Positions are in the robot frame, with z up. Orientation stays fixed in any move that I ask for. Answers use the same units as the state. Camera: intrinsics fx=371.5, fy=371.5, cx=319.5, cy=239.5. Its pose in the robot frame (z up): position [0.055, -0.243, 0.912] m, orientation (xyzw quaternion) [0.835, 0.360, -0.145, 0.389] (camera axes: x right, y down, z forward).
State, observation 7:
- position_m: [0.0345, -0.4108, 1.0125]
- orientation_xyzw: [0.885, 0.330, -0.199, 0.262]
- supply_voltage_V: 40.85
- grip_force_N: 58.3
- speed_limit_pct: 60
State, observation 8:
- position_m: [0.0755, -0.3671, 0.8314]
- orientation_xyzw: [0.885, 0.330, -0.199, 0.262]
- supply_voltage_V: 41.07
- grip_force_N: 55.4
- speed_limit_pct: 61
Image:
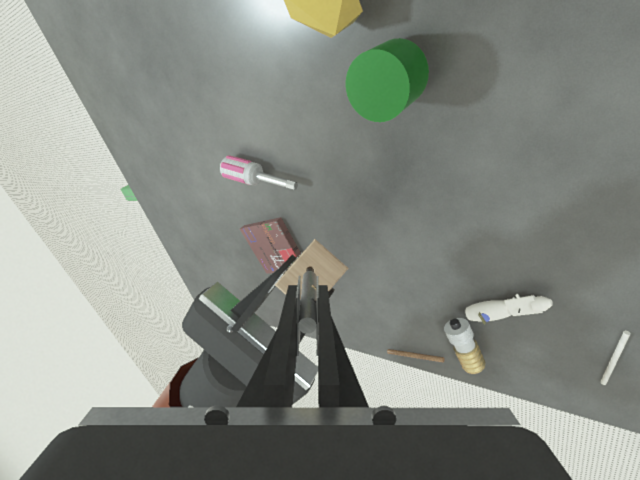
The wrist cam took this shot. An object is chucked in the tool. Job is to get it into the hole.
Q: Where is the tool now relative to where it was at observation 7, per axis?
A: [0.0410, 0.0437, -0.1811]
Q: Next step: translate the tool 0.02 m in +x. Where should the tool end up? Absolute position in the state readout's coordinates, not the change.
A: [0.0955, -0.3671, 0.8314]
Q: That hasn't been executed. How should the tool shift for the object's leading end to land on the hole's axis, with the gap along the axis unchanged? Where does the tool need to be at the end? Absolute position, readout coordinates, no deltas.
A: [0.0755, -0.3671, 0.8314]
